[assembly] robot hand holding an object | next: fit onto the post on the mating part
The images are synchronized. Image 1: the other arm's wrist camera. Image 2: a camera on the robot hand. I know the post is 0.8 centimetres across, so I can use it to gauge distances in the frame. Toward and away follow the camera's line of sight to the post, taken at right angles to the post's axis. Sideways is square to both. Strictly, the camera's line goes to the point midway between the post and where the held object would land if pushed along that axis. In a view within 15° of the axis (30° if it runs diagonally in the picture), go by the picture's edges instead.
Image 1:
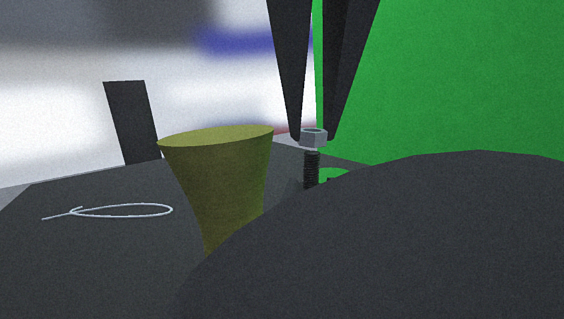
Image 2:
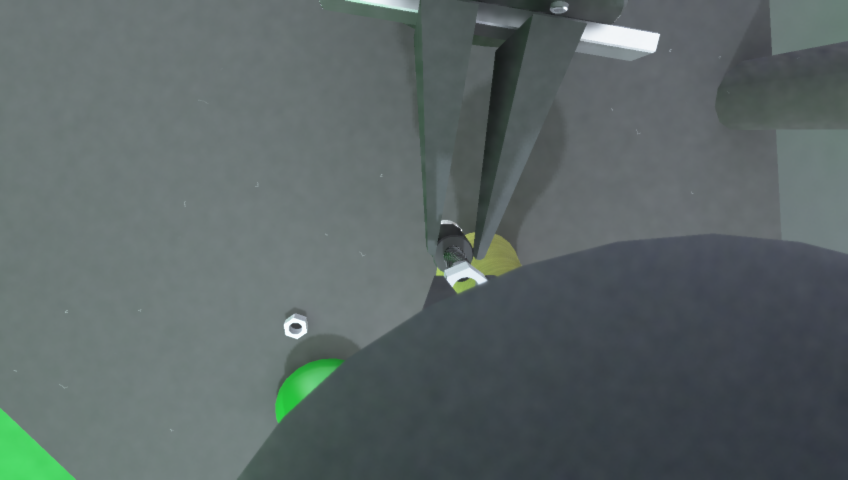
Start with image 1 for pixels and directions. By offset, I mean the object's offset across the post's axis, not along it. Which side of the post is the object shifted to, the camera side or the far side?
The far side, 2.6 mm.
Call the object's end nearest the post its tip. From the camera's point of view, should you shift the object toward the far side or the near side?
The near side
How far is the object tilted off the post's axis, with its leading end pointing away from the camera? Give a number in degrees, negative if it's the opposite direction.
1
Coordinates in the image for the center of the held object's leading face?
[311, 144]
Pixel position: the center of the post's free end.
[312, 152]
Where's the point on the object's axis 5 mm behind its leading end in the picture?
[311, 133]
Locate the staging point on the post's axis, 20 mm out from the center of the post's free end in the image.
[314, 108]
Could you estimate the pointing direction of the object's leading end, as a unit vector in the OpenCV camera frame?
[-0.04, 0.95, 0.30]
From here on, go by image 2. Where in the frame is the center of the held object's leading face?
[462, 282]
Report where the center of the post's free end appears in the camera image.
[461, 271]
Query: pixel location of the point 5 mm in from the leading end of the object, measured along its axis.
[464, 288]
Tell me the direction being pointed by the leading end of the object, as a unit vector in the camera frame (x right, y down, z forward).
[-0.06, -0.24, 0.97]
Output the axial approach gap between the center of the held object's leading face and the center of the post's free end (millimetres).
3.2 mm
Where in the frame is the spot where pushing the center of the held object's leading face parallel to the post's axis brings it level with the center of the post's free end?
[460, 278]
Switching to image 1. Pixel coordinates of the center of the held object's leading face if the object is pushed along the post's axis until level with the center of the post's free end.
[310, 150]
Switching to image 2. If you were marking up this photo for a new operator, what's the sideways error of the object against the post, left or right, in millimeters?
Left, 1.3 mm
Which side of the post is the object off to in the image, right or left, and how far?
Left, 1.3 mm
